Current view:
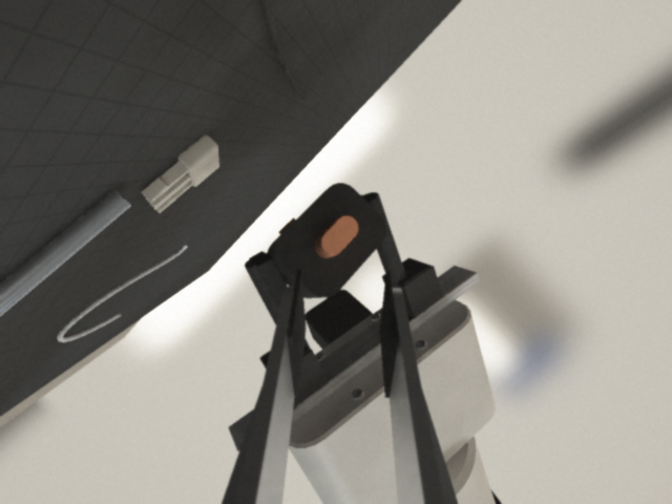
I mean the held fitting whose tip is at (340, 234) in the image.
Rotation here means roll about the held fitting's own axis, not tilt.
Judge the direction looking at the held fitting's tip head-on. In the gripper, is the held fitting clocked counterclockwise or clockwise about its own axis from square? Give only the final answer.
Counterclockwise

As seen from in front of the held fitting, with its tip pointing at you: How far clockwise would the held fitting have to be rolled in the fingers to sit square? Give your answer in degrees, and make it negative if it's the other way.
15

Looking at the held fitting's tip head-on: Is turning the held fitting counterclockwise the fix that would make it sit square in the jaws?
No

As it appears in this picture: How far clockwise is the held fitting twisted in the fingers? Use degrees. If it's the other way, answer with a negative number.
-15
